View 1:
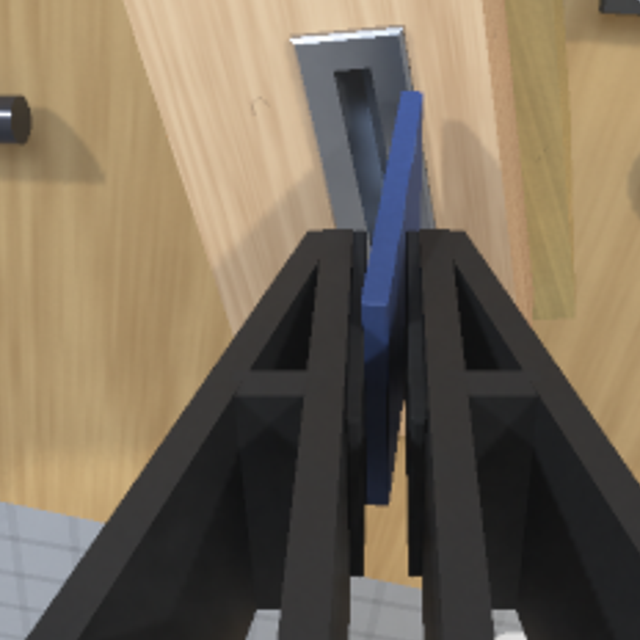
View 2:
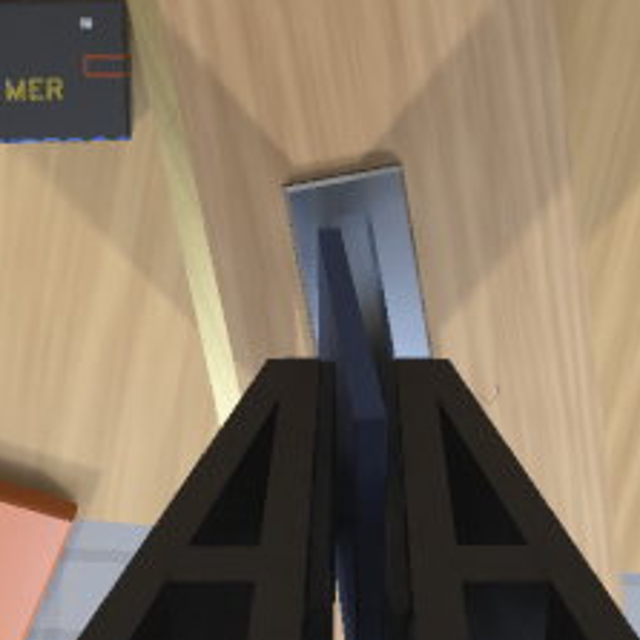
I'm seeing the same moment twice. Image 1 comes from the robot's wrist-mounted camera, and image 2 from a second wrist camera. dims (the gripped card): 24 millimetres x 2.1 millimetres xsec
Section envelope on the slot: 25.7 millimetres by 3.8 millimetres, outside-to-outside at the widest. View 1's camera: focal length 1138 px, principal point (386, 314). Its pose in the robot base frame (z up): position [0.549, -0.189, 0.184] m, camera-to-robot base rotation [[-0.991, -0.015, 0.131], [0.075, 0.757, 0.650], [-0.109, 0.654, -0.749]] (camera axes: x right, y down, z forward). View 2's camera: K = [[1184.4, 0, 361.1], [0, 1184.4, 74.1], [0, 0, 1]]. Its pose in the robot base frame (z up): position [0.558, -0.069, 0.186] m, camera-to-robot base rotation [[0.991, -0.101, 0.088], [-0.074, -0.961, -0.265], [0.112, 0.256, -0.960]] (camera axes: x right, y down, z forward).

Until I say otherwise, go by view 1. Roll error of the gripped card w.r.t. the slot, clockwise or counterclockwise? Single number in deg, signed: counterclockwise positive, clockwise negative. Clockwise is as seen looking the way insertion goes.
-9
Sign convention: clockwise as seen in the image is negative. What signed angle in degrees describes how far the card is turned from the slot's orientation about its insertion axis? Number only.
-9
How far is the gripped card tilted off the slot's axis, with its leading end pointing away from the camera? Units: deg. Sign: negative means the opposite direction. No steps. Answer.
0
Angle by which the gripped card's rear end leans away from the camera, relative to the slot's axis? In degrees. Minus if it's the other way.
0
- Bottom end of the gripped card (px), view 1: (411, 192)
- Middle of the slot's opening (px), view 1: (373, 178)
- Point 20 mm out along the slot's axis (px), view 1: (348, 300)
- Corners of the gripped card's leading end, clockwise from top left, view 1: (401, 89), (423, 90), (419, 282), (400, 281)
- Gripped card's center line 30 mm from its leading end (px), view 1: (378, 396)
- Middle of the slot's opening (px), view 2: (372, 338)
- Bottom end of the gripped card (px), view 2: (329, 348)
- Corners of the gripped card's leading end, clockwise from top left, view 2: (316, 228), (339, 227), (342, 461), (320, 463)
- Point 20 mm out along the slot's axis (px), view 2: (402, 458)
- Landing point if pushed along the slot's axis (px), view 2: (328, 339)
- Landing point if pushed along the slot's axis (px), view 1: (413, 182)
